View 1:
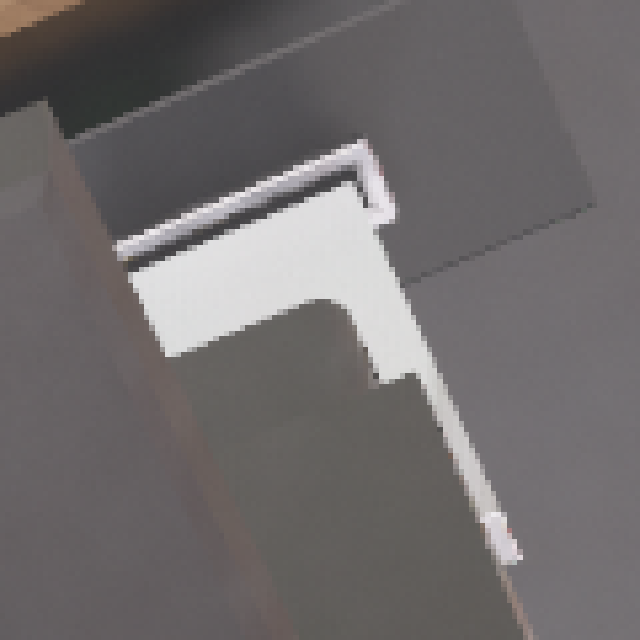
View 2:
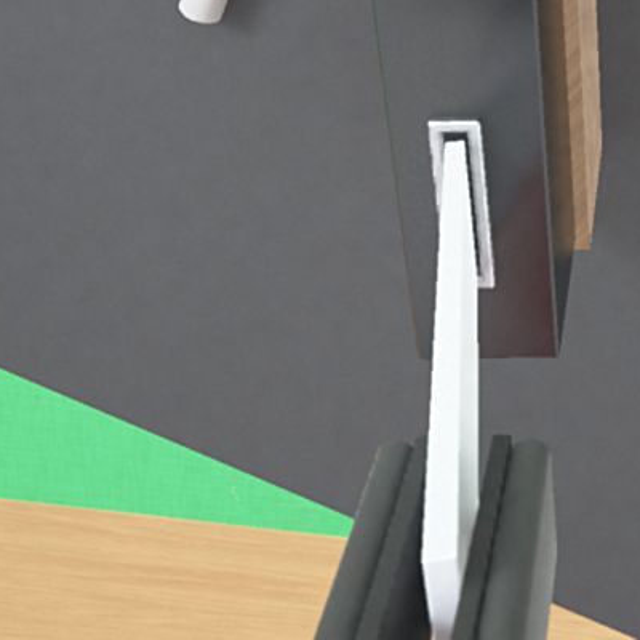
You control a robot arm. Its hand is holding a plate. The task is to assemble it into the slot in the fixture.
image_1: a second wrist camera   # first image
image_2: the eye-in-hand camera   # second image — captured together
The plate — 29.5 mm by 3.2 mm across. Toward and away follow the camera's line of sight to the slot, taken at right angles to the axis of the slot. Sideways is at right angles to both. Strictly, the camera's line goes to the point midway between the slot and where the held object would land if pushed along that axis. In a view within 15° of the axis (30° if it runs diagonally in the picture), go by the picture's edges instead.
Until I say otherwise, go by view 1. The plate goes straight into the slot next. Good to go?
Not yet. Swing the plate's tail end 9 deg away from the viewer, pivoting on its tip. Then guide it straight in.
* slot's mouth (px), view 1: (220, 249)
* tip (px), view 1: (220, 253)
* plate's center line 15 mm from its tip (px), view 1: (227, 292)
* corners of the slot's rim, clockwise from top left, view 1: (69, 289), (354, 168), (372, 208), (88, 328)
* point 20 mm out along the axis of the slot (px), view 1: (241, 335)
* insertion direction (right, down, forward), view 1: [0.01, -0.22, 0.98]
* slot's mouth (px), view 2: (461, 209)
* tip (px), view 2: (461, 213)
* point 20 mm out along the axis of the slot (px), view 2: (440, 270)
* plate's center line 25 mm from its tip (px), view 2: (460, 293)
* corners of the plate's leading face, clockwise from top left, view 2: (445, 142), (463, 141), (476, 279), (459, 281)
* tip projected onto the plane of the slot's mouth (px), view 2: (463, 209)
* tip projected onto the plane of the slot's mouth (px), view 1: (219, 247)
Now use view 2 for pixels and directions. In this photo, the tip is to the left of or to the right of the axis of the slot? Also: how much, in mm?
0.2 mm right
